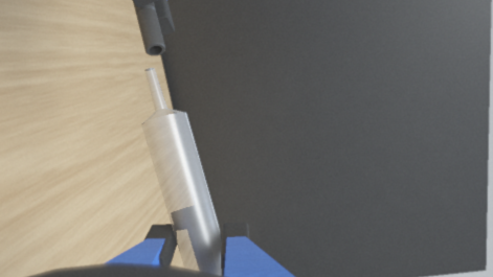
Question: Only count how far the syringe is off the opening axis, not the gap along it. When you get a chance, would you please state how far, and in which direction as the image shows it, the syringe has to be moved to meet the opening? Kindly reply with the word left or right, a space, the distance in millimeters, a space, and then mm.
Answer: right 4 mm

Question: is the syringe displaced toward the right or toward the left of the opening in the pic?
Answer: toward the left

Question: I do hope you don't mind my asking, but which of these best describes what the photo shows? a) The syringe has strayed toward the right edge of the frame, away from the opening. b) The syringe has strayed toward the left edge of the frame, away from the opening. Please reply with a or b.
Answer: b

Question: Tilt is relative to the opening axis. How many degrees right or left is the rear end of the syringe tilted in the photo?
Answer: 2.1° right.

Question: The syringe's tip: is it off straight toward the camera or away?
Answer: Toward, by 21.6°.

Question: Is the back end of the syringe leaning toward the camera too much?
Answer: No

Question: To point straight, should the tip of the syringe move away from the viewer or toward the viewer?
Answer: away

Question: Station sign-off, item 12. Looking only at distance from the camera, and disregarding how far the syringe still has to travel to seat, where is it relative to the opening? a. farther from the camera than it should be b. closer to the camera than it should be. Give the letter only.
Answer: b
